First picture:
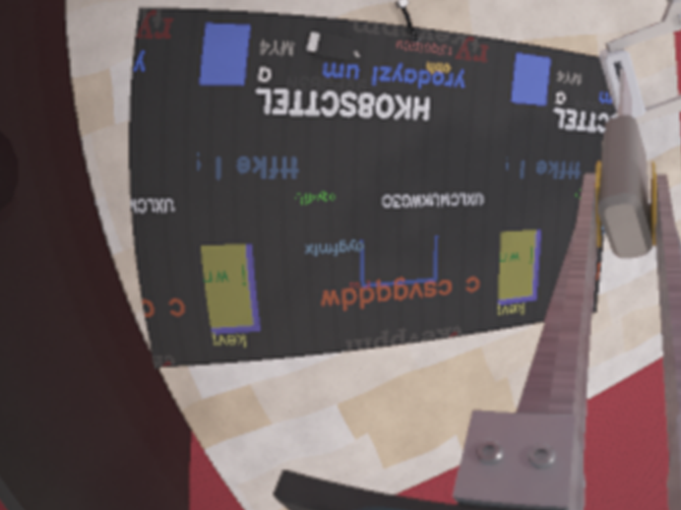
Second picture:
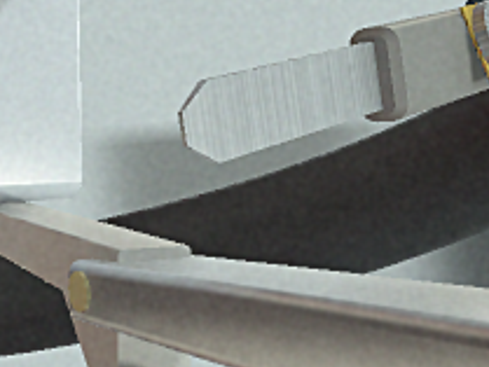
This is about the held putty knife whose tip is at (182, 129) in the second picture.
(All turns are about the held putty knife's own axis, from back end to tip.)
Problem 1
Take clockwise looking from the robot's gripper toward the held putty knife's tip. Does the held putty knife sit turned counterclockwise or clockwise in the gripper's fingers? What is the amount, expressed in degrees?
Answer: counterclockwise, 14°

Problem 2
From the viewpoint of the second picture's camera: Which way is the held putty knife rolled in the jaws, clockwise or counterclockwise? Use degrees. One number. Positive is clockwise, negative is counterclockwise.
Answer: +14

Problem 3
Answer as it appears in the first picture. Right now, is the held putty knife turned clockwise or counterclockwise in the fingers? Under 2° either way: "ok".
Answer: counterclockwise

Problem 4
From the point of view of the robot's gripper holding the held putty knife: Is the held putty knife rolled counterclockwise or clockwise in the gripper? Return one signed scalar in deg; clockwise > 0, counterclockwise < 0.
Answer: -14
